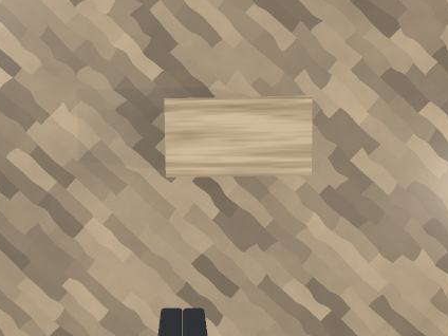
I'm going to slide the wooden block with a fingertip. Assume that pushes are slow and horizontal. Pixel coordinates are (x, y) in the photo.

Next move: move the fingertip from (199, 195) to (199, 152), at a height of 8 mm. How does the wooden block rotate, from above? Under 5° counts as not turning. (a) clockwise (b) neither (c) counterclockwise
a
